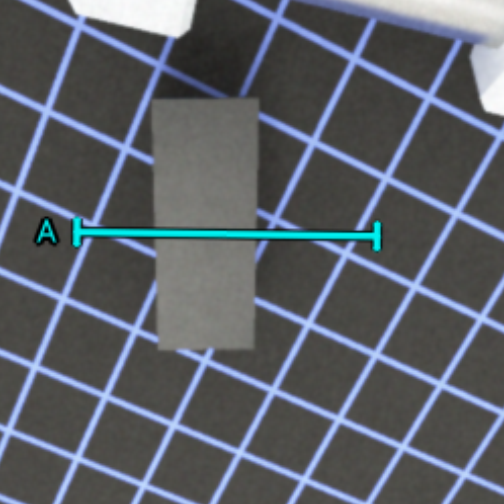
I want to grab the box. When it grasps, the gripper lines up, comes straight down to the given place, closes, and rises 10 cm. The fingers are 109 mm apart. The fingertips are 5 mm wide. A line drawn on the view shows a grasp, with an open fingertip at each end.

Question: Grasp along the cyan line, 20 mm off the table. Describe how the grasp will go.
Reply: It's held firmly, and lifts cleanly.
